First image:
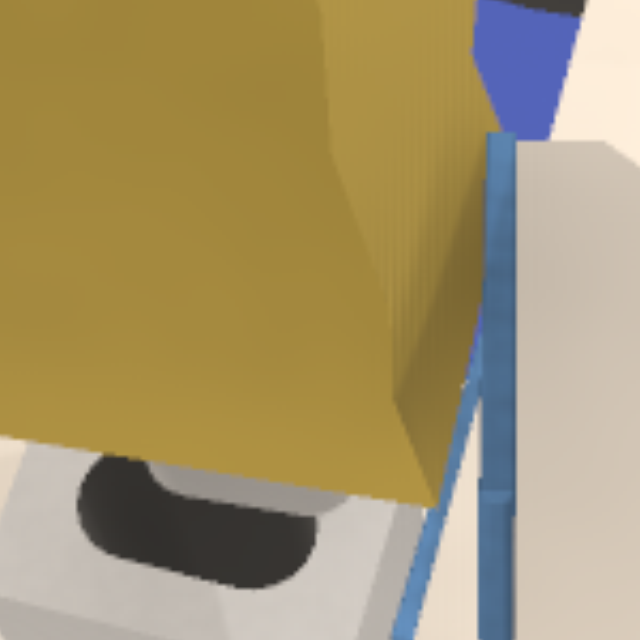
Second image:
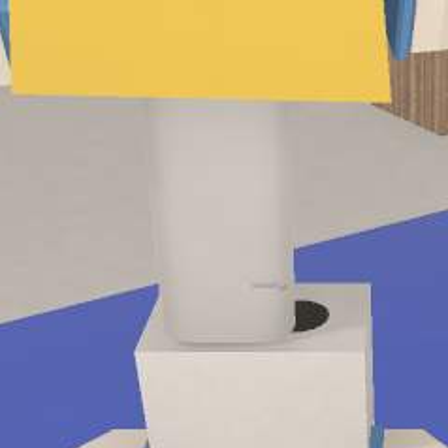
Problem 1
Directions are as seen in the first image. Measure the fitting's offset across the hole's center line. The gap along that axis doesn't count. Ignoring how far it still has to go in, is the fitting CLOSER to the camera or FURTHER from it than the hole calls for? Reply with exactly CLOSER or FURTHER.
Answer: FURTHER

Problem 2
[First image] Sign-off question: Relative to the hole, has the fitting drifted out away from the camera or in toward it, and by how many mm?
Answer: Out away from the camera, 1.4 mm

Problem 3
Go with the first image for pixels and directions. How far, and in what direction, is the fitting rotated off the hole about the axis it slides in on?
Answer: 4 degrees counterclockwise

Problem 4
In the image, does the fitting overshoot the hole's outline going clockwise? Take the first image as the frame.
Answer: No.

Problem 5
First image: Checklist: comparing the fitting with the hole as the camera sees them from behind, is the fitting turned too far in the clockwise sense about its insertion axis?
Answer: No

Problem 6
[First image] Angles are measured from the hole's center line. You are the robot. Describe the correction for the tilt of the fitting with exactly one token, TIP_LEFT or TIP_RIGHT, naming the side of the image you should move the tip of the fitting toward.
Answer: TIP_LEFT

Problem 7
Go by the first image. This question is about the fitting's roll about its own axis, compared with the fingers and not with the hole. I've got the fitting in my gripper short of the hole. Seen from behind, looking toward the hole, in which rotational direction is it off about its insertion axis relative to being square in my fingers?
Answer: Clockwise

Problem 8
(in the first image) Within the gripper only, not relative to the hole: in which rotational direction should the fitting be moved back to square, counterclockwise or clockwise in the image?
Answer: Counterclockwise

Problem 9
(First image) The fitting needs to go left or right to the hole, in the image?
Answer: Left

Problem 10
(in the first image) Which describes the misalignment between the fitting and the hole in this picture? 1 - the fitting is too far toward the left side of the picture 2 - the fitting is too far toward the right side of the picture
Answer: 2

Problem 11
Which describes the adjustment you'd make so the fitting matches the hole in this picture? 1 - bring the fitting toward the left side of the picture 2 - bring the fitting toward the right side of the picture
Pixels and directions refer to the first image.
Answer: 1
